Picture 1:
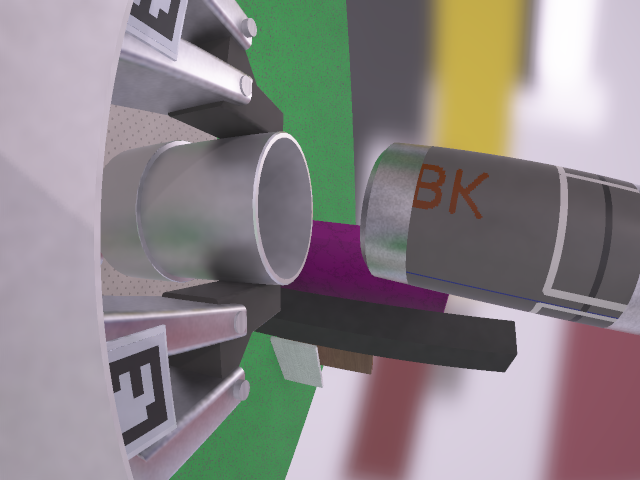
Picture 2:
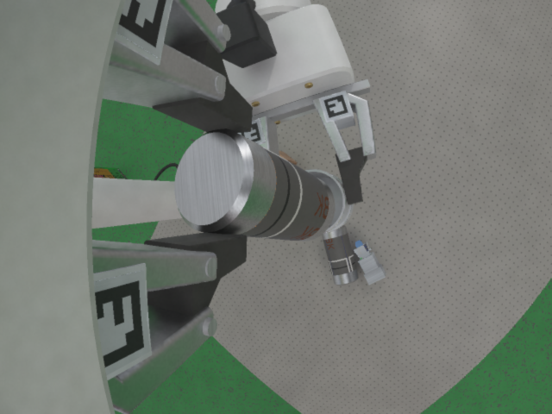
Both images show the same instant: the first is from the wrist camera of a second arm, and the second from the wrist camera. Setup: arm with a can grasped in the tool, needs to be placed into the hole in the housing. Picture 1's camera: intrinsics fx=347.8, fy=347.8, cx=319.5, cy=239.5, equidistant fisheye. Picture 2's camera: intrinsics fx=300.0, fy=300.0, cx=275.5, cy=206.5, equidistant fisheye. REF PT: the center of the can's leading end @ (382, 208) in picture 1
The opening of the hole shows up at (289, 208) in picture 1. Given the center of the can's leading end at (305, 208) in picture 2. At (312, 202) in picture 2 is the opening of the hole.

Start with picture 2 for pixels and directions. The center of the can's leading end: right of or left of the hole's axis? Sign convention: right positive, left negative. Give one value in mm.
1
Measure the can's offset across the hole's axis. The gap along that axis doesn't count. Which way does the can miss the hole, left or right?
right
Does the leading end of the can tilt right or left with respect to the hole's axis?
Right
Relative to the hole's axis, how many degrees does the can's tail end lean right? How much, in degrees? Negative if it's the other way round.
-12
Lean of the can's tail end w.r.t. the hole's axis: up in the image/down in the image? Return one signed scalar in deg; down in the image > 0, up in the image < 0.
-8
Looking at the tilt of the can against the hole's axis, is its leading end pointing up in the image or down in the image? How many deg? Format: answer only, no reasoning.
8° down
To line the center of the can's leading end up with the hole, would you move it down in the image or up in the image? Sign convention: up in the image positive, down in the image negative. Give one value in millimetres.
4
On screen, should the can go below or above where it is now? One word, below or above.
above
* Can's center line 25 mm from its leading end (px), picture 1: (485, 227)
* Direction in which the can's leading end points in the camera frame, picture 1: [-0.87, -0.19, 0.45]
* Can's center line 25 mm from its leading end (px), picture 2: (281, 201)
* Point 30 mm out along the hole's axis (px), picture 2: (300, 200)
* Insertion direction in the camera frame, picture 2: [0.31, 0.00, 0.95]
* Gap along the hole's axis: 23 mm
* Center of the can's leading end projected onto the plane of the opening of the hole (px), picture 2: (314, 208)
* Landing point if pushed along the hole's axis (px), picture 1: (295, 209)
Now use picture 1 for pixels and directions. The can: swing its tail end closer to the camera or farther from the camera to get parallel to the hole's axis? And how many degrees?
11° farther
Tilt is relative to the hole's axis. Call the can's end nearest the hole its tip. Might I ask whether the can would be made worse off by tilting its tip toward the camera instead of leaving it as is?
No
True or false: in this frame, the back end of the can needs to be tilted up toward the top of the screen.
True
